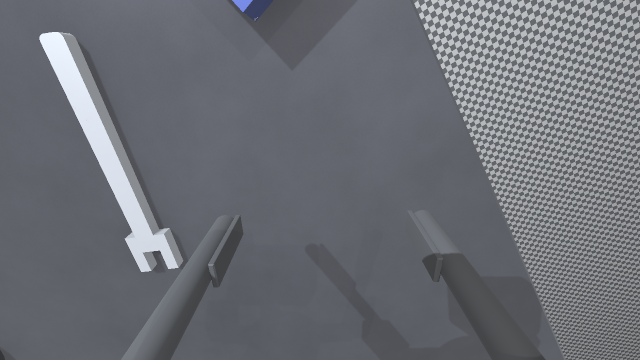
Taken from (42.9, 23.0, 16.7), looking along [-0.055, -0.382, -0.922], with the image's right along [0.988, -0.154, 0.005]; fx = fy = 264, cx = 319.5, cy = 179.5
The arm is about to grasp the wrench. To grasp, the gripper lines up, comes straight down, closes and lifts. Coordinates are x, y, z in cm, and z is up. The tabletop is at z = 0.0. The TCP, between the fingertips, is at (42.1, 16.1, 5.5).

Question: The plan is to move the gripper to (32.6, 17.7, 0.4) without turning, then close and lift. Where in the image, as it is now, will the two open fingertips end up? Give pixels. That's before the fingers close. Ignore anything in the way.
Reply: (118, 182) and (239, 178)

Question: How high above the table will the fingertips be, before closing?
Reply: 0.4 cm

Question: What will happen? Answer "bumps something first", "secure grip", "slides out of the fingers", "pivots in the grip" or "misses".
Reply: bumps something first
